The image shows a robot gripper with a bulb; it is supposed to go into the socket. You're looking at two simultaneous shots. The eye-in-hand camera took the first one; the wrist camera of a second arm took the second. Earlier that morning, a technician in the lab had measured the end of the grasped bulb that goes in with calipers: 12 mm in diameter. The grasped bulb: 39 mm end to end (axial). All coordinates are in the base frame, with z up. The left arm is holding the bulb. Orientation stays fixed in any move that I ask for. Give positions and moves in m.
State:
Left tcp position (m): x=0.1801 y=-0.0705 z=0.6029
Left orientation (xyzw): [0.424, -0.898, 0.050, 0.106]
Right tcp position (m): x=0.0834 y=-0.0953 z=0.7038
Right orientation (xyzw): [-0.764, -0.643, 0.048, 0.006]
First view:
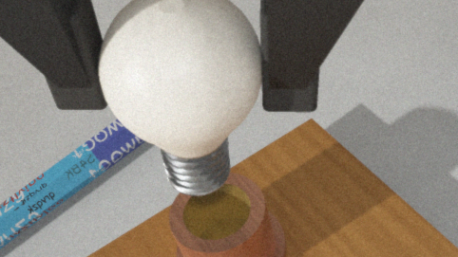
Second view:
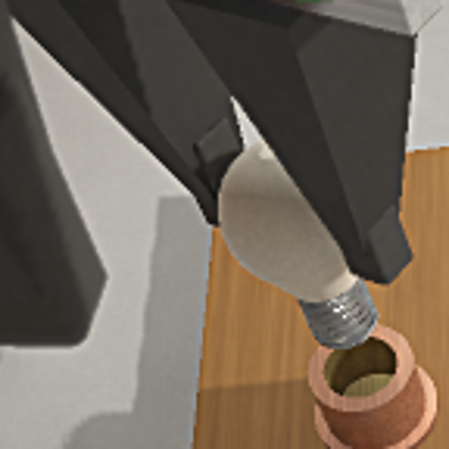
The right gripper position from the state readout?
x=0.0834 y=-0.0953 z=0.7038
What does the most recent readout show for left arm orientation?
[0.424, -0.898, 0.050, 0.106]
